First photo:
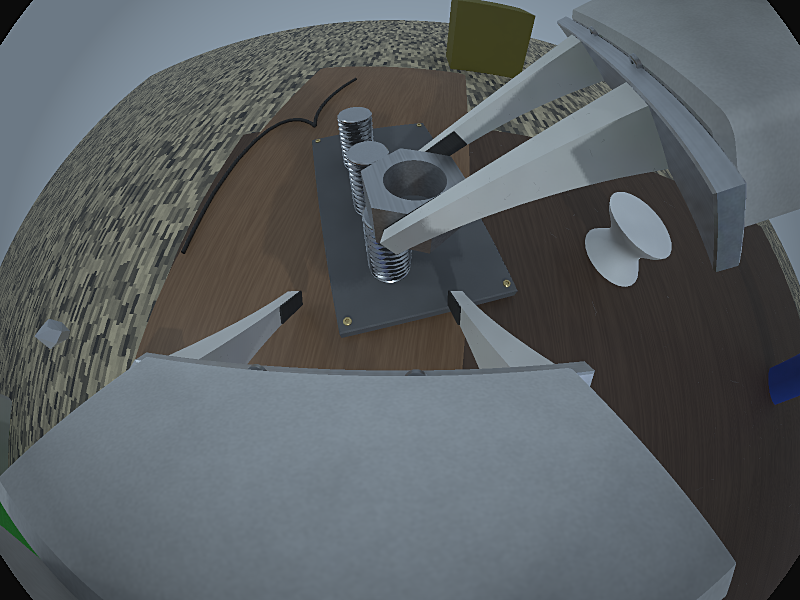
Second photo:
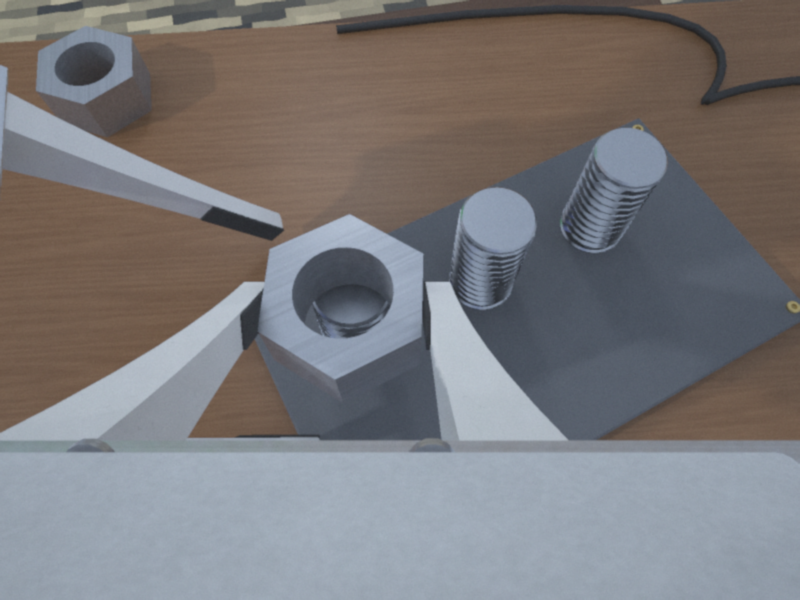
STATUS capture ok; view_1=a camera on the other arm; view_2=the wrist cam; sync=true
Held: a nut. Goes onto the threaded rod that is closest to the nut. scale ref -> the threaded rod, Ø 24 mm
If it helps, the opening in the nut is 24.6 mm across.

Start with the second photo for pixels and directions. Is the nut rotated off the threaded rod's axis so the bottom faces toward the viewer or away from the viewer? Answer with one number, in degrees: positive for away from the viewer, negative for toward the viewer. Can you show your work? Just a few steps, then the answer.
If it were straight, the nut would be seen about 22° from end-on
It's seen about 24° from end-on
Its upper end leans 24 - 22 = 2° away from the viewer, so its bottom points toward the viewer
=> -2
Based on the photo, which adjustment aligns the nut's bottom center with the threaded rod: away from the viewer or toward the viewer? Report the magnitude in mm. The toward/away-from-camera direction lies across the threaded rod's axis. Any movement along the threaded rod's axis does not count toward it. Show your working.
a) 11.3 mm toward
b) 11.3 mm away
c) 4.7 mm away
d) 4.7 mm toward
The second photo: bottom at (349, 324), threaded rod at (350, 287)
The first photo: bottom at (414, 214), threaded rod at (388, 212)
Let g be the gap along the axis, d the offset away from the second photo's camera, and s the offset to the right in the second photo
s ≈ -2.3 mm
In the second photo it looks -9.7 mm out along the axis: 0.43 g + 0.9 d + 0.01 s = -9.7
In the first photo it looks -1.3 mm out along the axis: 0.69 g + 0.04 d + 0.73 s = -1.3
Solving: g = 1.2 mm, d = -11.3 mm
=> b
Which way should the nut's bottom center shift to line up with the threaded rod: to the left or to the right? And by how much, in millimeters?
right, 2.3 mm
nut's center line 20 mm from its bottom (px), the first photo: (415, 179)
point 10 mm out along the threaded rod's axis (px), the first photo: (387, 195)
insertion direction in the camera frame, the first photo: [-0.01, 0.44, 0.90]
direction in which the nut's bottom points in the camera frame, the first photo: [0.02, 0.45, 0.89]
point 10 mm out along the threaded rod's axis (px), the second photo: (347, 272)
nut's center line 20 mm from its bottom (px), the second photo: (343, 291)
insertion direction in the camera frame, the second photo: [0.00, 0.40, 0.92]
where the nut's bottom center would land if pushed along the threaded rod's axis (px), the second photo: (350, 325)
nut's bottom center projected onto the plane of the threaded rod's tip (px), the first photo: (413, 216)
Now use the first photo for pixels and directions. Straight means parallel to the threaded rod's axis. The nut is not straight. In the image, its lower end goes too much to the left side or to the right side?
right
